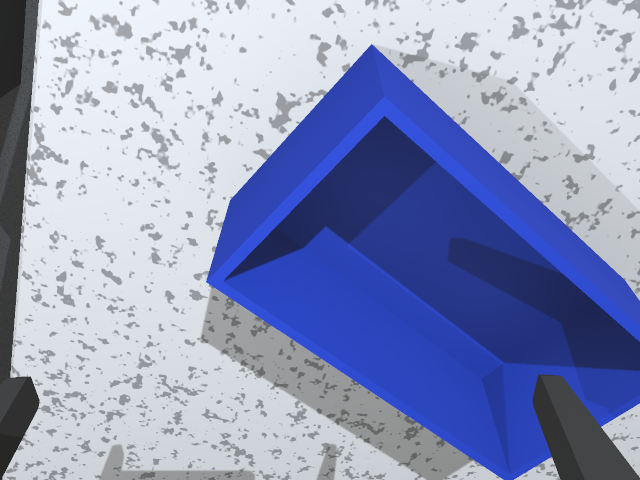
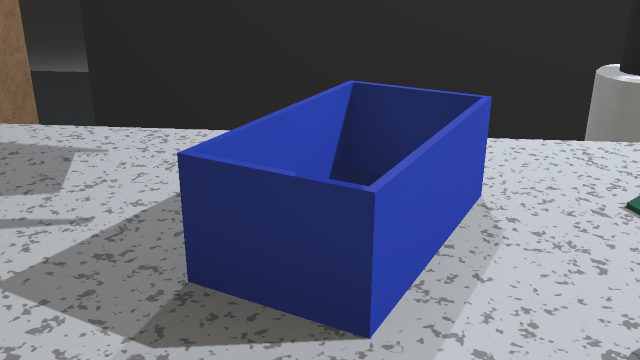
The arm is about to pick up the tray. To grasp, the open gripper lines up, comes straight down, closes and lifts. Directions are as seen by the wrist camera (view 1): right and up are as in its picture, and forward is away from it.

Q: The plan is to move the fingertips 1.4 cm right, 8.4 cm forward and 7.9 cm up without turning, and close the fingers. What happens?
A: It slips out as the fingers close.

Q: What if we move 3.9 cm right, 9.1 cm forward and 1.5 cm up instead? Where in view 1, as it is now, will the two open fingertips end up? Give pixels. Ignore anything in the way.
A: [266, 284] and [554, 282]

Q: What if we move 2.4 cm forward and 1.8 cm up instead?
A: [81, 291] and [499, 288]

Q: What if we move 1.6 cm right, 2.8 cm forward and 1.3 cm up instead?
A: [151, 309] and [558, 306]
